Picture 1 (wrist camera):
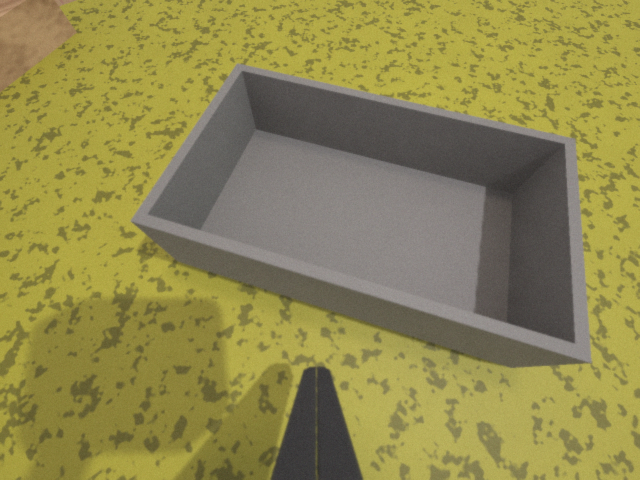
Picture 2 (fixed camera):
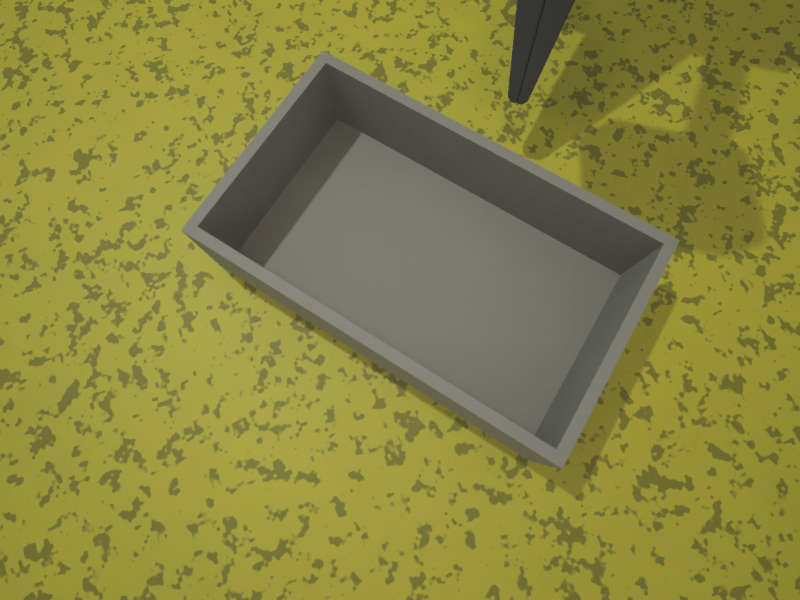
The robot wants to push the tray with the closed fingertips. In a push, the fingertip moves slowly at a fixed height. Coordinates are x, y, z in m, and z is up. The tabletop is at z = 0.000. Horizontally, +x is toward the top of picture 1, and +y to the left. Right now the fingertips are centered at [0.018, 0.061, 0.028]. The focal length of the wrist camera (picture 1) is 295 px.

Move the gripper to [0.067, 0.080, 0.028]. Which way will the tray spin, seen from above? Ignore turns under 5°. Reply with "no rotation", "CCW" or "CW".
CW
